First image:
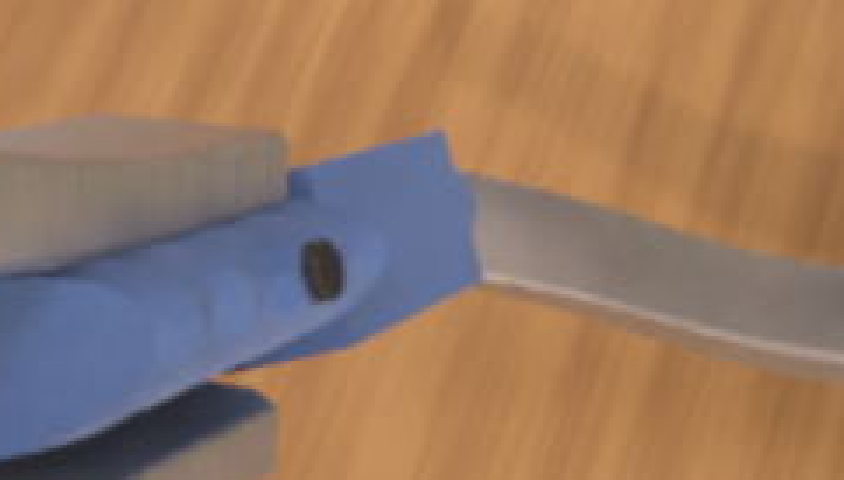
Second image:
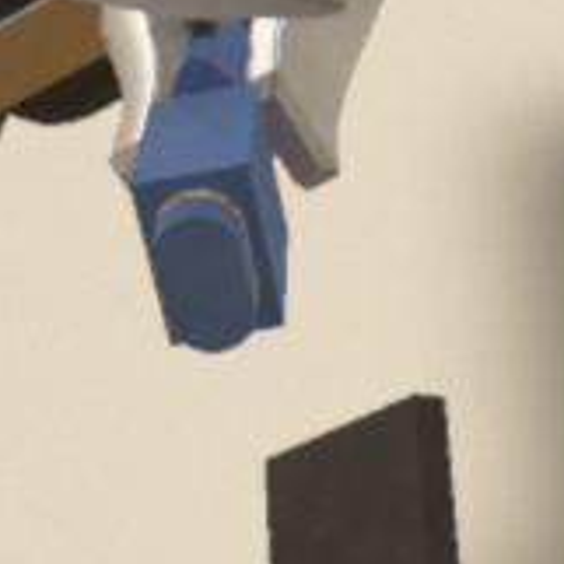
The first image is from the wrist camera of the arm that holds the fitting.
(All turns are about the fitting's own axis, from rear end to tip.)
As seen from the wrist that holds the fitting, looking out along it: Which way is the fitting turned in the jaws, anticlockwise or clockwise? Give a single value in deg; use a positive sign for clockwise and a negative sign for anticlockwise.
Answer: -19

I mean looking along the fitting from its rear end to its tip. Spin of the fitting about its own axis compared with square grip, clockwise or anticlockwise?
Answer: Anticlockwise

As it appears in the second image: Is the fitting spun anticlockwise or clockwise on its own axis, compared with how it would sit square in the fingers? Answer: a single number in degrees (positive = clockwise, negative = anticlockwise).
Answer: 19

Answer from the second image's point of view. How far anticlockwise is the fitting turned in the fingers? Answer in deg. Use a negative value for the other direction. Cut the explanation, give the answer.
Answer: -19
